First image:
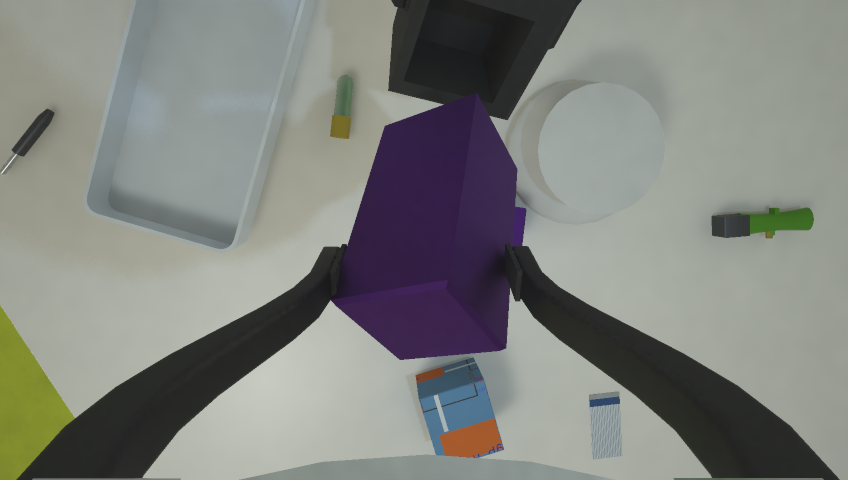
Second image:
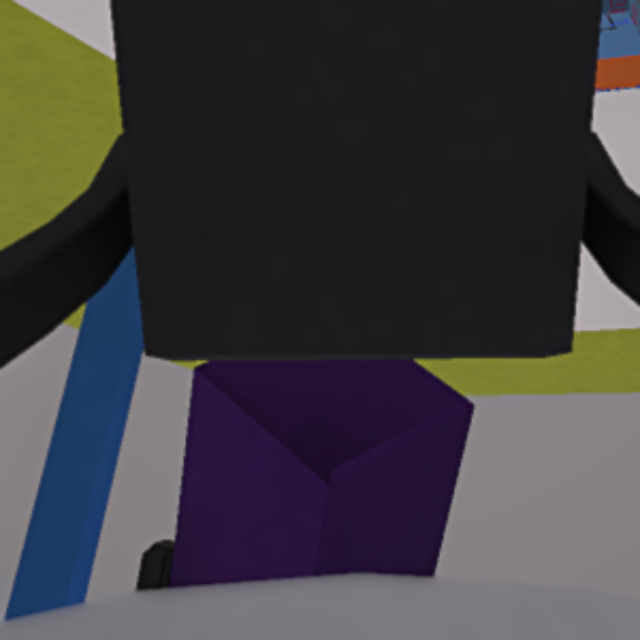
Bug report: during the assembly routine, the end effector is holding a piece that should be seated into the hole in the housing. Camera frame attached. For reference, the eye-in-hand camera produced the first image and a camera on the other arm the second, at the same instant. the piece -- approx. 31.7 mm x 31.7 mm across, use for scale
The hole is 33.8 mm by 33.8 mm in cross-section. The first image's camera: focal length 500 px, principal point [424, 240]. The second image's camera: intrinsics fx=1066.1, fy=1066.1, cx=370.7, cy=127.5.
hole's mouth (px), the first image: [465, 52]
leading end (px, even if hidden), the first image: [452, 145]
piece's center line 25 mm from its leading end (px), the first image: [442, 203]
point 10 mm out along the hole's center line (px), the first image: [466, 71]
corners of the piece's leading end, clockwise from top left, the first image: [390, 125], [475, 94], [512, 164], [434, 186]
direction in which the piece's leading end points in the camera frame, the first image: [0.16, -0.78, 0.60]
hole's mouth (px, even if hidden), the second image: [336, 257]
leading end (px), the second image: [336, 380]
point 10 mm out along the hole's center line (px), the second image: [336, 320]
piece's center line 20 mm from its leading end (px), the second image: [319, 479]
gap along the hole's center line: 30.0 mm
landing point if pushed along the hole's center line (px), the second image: [333, 210]
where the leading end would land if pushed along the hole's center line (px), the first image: [450, 85]
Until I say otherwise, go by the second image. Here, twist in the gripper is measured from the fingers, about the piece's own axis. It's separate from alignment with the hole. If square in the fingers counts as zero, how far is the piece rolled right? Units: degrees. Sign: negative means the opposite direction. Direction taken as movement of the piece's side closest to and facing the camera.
-29
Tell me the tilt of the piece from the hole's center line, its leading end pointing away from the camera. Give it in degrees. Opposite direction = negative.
-1
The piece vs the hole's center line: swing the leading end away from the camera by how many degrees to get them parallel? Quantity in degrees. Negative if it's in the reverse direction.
1
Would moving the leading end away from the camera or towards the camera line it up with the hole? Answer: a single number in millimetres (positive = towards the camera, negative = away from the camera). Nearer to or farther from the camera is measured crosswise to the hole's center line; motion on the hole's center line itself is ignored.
13.8
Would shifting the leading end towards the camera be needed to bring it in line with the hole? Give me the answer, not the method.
yes
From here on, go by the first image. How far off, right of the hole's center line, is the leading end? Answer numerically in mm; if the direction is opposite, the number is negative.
-5.8
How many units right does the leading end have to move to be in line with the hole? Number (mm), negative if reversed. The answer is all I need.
5.8
